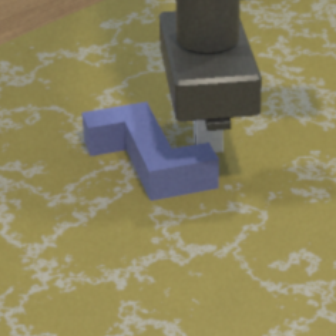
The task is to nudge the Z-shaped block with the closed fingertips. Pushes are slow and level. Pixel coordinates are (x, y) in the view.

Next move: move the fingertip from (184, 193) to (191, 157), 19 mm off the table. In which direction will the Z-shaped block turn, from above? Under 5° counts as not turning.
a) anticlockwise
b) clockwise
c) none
a
